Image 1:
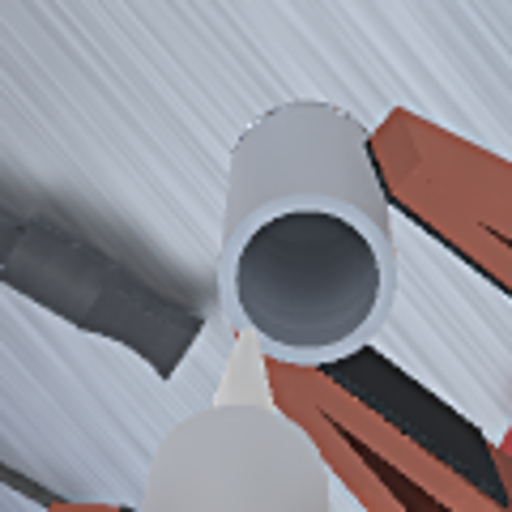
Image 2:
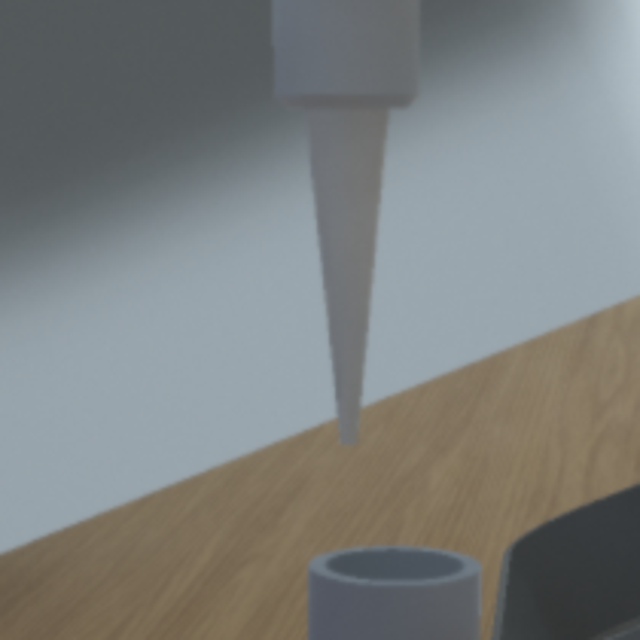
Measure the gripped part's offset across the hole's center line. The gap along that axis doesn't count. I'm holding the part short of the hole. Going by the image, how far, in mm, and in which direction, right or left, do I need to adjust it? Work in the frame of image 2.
3.9 mm, right
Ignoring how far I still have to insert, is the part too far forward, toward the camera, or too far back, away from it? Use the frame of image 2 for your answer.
It's too far back.
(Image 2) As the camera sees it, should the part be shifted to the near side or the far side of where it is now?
the near side
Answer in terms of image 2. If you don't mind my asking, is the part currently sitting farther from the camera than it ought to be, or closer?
farther
